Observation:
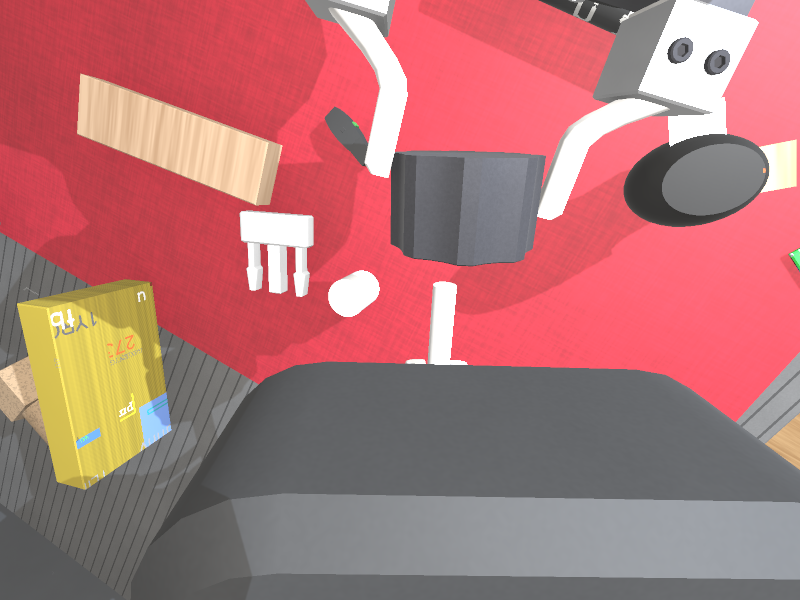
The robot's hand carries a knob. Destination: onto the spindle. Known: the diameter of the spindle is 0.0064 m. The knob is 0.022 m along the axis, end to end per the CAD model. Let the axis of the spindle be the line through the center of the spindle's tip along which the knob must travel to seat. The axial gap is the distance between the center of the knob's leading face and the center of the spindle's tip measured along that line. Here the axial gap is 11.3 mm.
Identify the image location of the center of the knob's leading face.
(460, 245)

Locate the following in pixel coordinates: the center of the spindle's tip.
(444, 285)

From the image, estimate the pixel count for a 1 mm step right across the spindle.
3.7

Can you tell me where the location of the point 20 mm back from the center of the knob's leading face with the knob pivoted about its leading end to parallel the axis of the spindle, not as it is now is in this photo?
(467, 163)

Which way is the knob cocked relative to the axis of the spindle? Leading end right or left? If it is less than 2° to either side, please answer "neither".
neither

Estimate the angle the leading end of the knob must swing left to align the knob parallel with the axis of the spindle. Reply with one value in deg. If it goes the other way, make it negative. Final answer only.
1

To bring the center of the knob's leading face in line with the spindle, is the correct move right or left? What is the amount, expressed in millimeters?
left, 3.1 mm

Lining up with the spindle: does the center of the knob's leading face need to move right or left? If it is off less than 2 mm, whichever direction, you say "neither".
left

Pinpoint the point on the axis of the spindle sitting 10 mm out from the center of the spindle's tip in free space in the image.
(447, 249)

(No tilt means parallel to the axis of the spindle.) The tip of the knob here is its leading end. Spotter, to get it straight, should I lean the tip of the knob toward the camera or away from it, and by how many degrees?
Toward the camera, 2°

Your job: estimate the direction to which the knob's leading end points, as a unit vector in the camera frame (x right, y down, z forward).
[-0.02, 0.93, 0.38]

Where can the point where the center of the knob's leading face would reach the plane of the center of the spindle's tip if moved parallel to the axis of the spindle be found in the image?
(456, 287)

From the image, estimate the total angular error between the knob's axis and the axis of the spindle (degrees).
2°
